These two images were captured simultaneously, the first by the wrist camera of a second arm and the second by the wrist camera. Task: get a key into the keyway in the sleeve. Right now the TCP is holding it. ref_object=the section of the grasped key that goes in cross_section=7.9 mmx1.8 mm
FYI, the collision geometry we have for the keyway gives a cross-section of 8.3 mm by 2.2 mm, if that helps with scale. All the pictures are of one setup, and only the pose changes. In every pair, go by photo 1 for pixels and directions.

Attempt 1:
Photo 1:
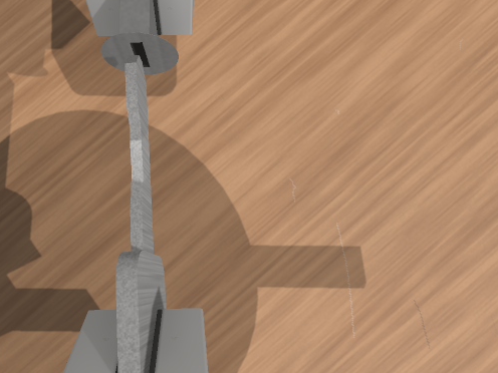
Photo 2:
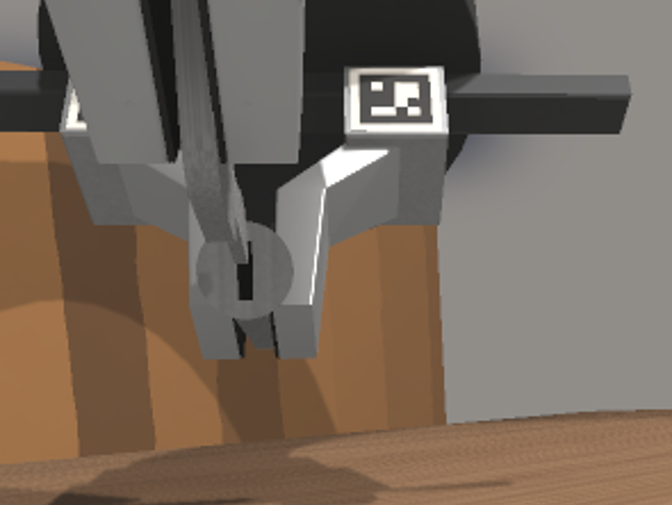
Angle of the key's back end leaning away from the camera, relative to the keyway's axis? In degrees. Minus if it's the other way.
-1

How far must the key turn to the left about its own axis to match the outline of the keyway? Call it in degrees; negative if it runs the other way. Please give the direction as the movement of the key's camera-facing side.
-3

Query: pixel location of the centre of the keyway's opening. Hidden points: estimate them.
x=140, y=55

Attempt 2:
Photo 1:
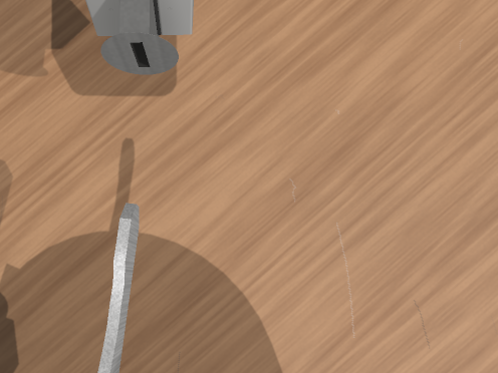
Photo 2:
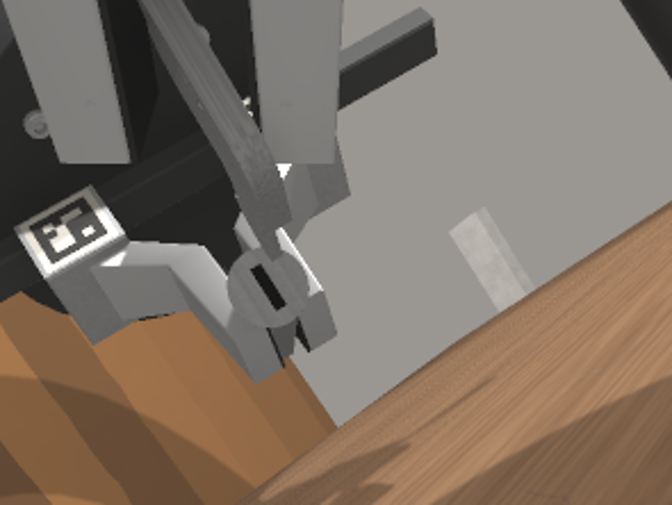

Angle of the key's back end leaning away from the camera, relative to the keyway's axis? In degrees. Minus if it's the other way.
2

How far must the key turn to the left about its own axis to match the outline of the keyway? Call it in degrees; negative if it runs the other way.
1

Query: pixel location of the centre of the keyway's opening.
x=140, y=55

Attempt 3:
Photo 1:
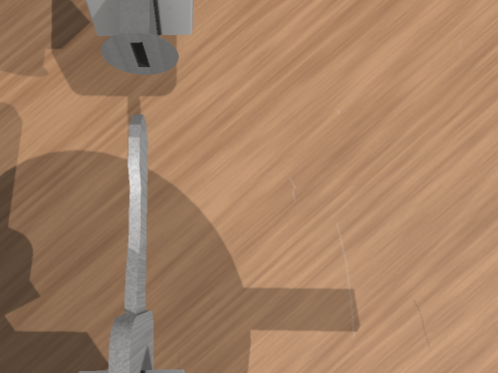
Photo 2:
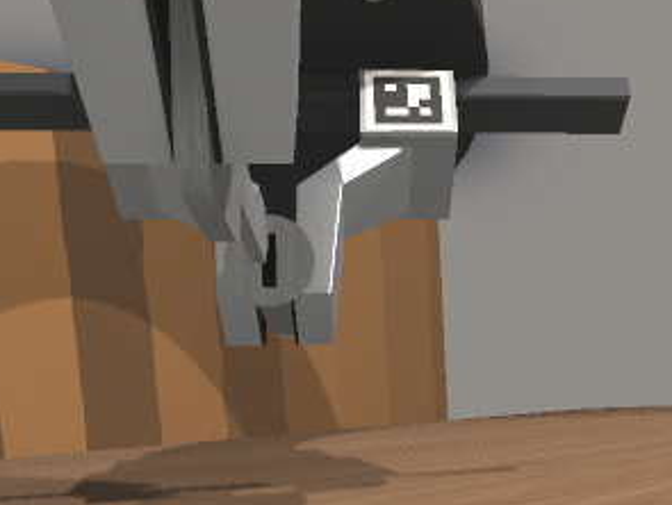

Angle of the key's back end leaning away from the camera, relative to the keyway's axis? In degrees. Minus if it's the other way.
0

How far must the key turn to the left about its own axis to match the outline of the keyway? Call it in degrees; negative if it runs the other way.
0

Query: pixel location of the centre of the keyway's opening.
x=140, y=55

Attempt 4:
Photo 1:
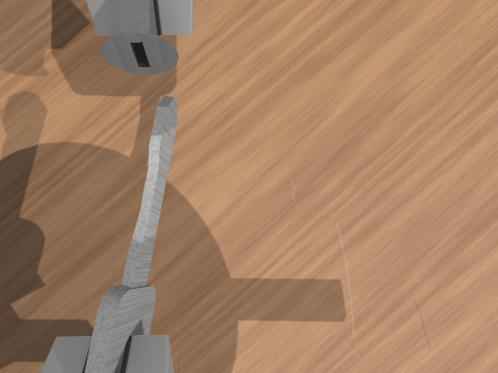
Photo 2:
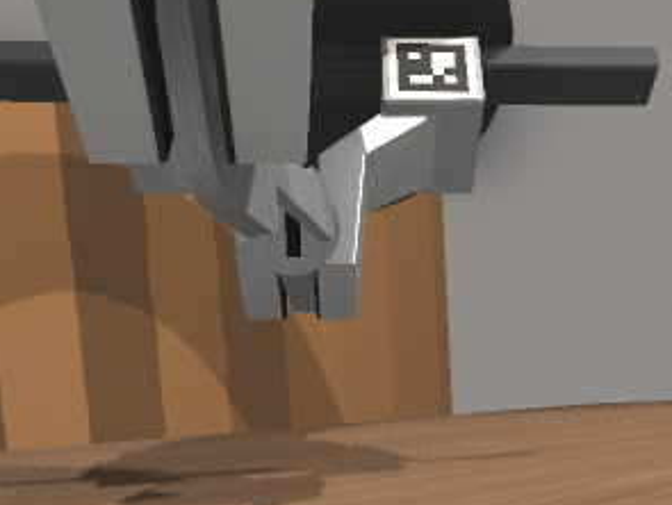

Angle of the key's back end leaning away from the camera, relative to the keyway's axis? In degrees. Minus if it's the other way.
5

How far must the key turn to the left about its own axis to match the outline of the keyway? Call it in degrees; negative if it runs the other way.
-7

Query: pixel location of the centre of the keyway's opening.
x=140, y=55

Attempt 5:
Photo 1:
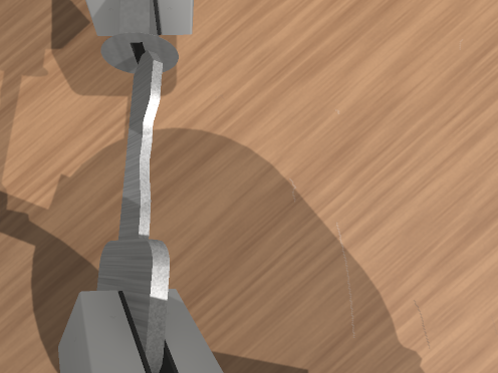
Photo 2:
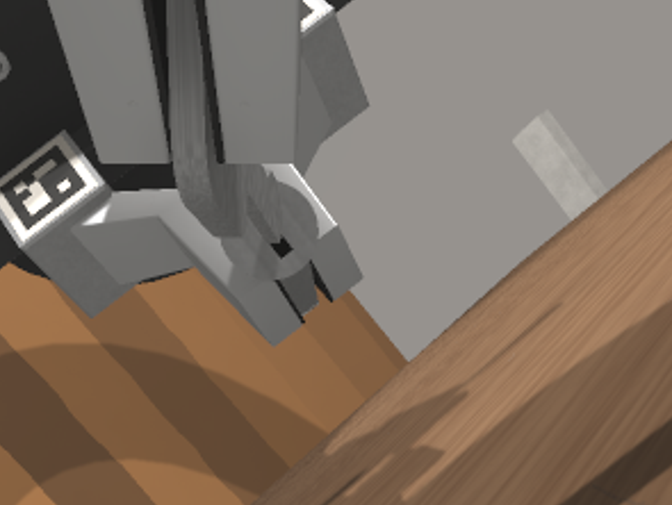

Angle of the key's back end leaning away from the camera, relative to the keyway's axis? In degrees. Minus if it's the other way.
2

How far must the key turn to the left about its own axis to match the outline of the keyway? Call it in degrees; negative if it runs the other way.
37

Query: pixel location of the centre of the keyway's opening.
x=140, y=55
